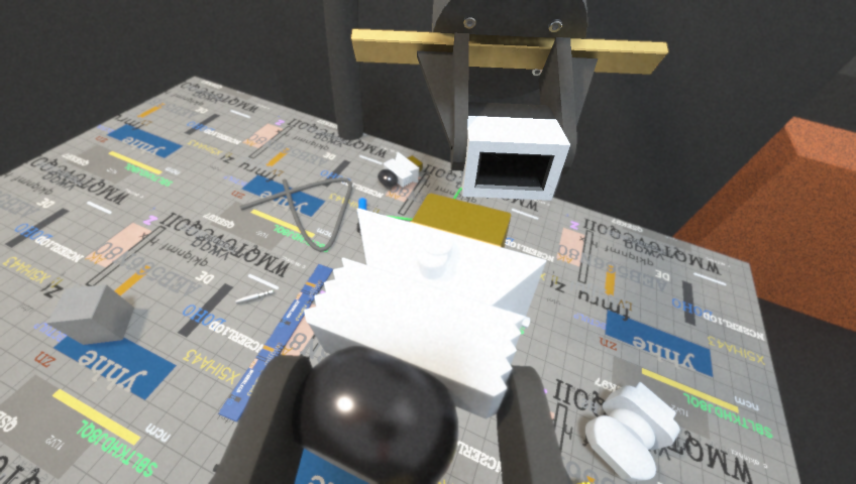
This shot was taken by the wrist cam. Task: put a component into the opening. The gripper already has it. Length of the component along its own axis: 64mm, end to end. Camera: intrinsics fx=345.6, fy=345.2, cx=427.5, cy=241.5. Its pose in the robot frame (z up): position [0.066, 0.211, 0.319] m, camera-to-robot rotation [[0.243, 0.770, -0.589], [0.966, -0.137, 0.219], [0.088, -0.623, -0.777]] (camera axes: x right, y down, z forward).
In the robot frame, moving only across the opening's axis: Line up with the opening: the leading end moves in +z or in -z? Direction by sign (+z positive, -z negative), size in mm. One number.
-5.0

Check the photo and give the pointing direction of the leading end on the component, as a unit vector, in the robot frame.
[-0.80, 0.59, 0.01]

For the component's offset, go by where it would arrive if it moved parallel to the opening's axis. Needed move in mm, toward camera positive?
-11.5 mm

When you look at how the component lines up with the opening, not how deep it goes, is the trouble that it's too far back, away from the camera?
No

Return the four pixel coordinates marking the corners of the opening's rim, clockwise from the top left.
(482, 154), (551, 157), (541, 188), (477, 185)

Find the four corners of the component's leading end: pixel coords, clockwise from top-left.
(431, 193), (510, 212), (504, 241), (431, 222)

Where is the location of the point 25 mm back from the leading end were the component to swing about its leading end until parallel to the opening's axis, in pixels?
(473, 288)

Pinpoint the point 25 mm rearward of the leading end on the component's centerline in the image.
(435, 288)

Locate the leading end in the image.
(468, 217)

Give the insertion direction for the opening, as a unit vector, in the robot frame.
[-0.95, 0.29, -0.13]

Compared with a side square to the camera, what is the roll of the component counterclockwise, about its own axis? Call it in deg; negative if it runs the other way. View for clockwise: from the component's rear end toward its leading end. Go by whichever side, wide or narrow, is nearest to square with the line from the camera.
14

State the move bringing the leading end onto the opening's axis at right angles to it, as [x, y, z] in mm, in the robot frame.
[6.1, 18.1, -5.0]

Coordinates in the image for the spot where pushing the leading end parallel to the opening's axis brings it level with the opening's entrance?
(463, 154)

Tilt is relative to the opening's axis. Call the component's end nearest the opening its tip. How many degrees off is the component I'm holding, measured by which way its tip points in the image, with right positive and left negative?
21°

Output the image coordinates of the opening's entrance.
(513, 172)

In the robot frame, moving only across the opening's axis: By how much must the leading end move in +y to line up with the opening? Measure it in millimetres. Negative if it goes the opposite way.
18.1

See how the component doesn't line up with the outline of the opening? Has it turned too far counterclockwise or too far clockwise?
counterclockwise

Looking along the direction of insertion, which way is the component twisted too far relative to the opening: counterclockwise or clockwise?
counterclockwise

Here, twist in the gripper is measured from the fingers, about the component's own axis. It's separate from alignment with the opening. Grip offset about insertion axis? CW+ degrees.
-3°

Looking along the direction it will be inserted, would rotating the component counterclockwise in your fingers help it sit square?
No

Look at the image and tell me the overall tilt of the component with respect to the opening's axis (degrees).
21
